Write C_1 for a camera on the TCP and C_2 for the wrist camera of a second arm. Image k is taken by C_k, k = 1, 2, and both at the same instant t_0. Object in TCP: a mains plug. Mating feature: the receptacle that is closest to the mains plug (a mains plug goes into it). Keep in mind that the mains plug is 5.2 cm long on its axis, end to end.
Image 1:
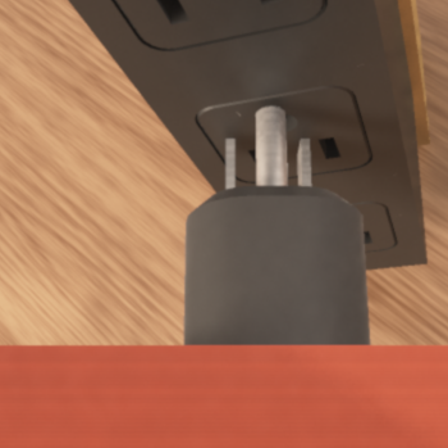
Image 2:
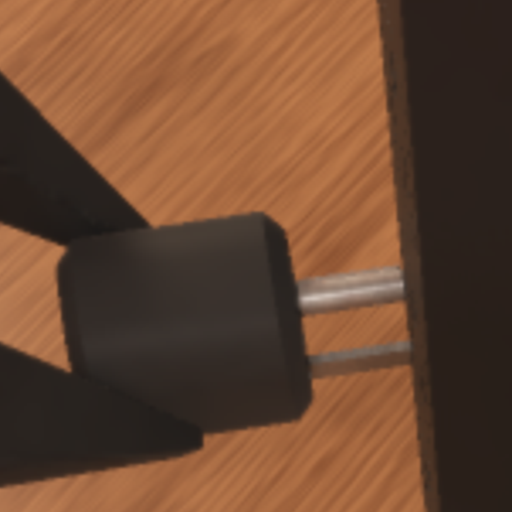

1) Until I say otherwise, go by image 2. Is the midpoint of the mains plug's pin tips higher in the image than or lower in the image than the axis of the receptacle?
higher
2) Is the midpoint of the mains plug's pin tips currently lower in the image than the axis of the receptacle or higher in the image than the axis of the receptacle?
higher
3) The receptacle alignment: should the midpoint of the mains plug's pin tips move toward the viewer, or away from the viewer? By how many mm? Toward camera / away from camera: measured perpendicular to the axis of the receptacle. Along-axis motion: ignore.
3 mm away
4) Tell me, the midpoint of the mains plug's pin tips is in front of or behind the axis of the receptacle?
in front
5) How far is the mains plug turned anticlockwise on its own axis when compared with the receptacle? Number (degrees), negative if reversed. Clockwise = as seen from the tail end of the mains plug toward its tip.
-18
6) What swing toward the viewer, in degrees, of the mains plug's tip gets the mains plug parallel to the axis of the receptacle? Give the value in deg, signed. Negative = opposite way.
0
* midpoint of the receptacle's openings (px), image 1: (288, 140)
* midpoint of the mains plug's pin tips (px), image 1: (268, 130)
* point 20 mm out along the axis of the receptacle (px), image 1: (291, 248)
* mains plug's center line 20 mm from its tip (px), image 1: (270, 242)
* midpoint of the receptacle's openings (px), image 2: (415, 334)
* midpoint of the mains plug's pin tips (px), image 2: (406, 301)
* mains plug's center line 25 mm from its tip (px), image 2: (250, 324)
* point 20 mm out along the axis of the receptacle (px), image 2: (293, 353)
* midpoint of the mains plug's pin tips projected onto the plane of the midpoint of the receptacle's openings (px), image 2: (411, 300)
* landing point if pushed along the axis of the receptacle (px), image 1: (268, 126)
